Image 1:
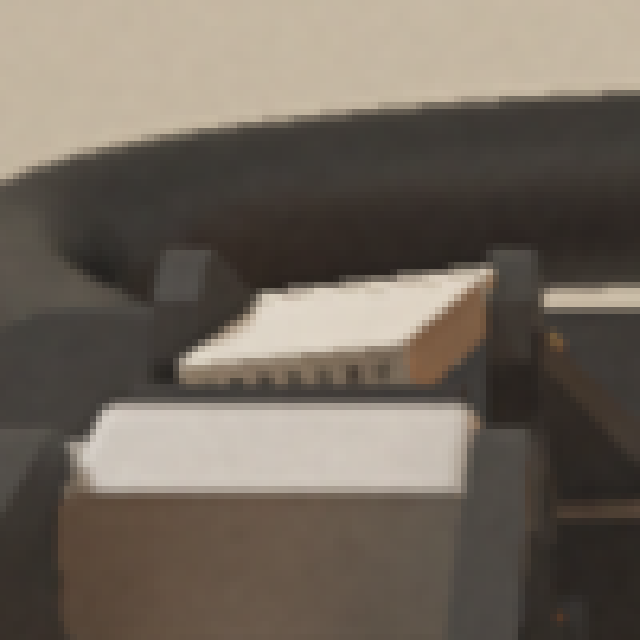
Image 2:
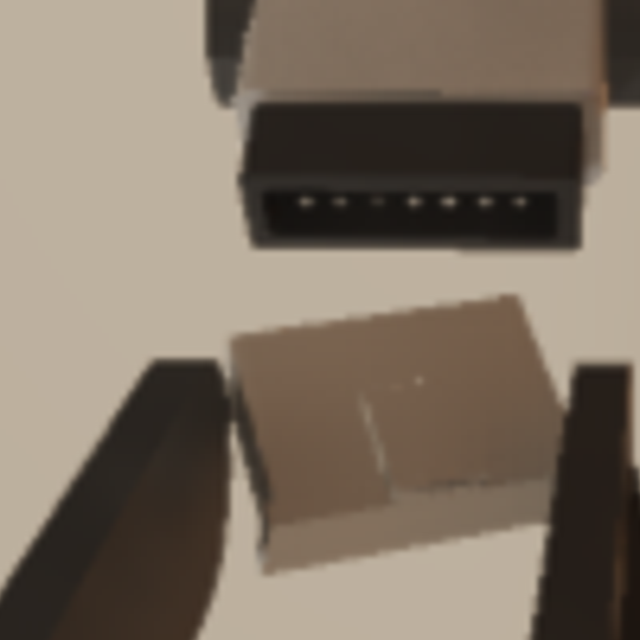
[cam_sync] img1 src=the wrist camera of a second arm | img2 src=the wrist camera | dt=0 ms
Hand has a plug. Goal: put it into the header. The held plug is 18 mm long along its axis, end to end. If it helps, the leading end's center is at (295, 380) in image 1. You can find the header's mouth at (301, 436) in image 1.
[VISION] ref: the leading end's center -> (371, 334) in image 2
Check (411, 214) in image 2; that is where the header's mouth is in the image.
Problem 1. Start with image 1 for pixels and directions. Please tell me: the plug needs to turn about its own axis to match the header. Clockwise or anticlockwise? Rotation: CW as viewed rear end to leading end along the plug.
Anticlockwise
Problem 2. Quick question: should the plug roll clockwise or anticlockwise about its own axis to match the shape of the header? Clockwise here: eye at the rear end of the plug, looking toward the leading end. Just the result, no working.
Anticlockwise
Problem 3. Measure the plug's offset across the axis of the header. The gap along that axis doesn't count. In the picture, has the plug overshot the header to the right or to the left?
It has overshot to the left.
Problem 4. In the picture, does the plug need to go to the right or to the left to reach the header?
It needs to go to the right.
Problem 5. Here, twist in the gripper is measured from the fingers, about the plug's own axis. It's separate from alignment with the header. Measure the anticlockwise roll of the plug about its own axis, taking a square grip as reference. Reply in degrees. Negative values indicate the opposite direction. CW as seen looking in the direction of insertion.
-14
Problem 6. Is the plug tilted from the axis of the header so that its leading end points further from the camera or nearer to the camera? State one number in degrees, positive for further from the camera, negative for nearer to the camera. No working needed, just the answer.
7
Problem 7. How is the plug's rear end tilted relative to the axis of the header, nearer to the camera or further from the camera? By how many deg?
7 degrees nearer
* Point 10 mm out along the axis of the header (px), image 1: (314, 391)
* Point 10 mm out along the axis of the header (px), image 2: (399, 312)
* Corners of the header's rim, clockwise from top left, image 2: (259, 190), (557, 191), (560, 238), (268, 237)
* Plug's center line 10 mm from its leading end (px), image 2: (405, 435)
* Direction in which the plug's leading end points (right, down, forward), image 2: [-0.36, -0.63, 0.69]
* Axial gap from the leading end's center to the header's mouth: 1.2 cm
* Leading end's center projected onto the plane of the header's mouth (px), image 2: (387, 215)
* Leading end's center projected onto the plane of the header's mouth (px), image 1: (278, 435)
